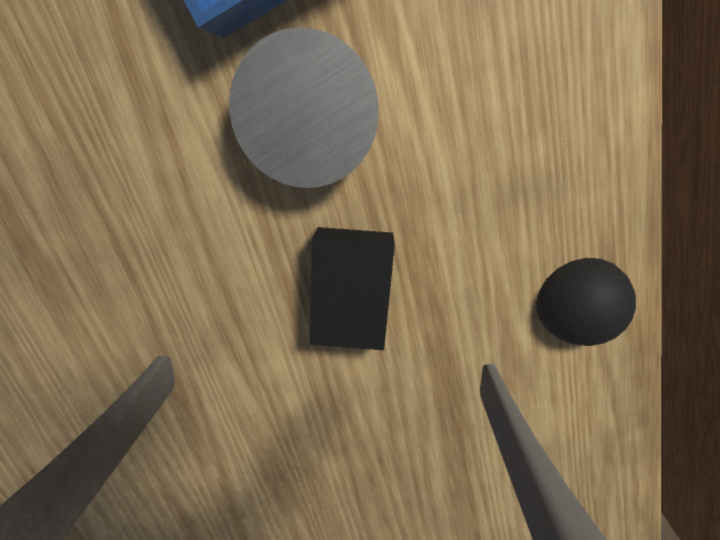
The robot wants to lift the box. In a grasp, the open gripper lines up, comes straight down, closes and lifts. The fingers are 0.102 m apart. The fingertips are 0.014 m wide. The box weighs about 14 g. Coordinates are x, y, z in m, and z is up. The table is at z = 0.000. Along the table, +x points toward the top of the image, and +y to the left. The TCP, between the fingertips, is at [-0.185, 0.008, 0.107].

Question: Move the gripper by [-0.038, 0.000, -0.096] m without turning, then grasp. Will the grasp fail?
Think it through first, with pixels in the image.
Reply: Open fingertips: [257, 329] and [435, 333]
Their height above the table: 0.012 m
Way in: clear.
The fingers overlap it by 0.010 m from their tips.
Width at the pads: 0.041 m
Once gripped, the pads press on it head-on.
Weight: about 14 g
Center of mass: [351, 288], 0.027 m horizontally from the middle of where it's gripped
The pads can hold that.
Answer: No.

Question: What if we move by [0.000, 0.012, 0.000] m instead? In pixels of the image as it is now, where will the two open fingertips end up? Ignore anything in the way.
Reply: [138, 369] and [444, 378]

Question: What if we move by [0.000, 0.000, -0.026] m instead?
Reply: [203, 331] and [465, 337]
